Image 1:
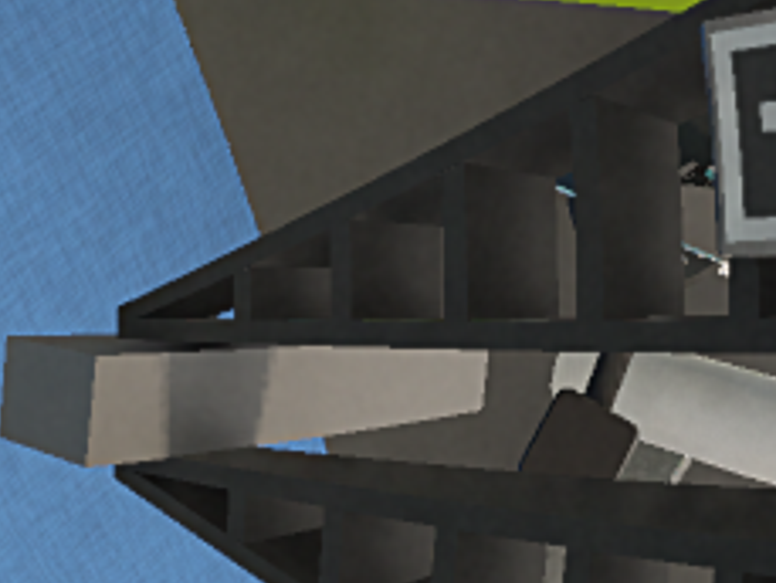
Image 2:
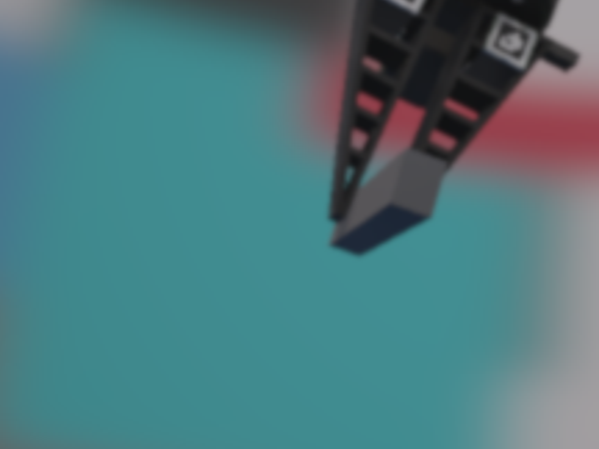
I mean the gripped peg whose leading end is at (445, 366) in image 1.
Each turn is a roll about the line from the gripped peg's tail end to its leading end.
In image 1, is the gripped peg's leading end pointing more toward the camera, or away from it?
away

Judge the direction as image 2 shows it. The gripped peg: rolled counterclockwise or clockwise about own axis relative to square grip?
counterclockwise

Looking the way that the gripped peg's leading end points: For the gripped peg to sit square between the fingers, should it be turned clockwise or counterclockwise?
counterclockwise

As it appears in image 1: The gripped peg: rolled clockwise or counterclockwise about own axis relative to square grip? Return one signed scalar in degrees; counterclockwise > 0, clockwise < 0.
-6.0
